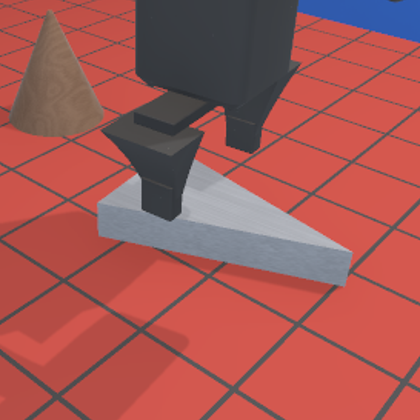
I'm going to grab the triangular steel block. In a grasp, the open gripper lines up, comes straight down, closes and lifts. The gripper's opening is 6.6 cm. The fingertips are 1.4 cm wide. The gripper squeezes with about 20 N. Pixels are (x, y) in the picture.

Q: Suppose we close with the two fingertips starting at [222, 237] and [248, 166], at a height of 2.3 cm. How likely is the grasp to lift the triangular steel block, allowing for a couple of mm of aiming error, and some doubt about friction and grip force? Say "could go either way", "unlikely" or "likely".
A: unlikely
